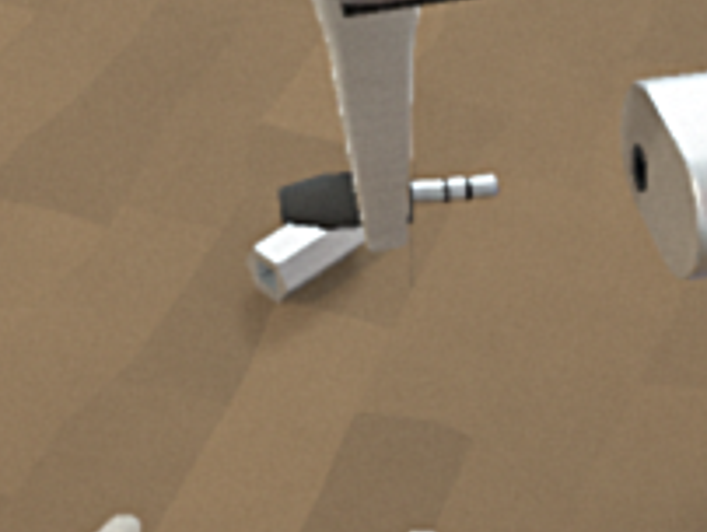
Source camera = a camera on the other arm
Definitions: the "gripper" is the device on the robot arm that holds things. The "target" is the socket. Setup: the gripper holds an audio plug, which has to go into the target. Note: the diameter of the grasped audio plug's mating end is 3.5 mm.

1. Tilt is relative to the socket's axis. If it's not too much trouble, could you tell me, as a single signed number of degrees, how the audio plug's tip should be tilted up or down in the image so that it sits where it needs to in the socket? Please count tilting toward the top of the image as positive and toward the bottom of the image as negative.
+2°
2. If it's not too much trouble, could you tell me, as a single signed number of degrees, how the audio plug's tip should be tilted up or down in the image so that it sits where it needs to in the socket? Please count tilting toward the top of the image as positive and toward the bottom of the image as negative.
+2°
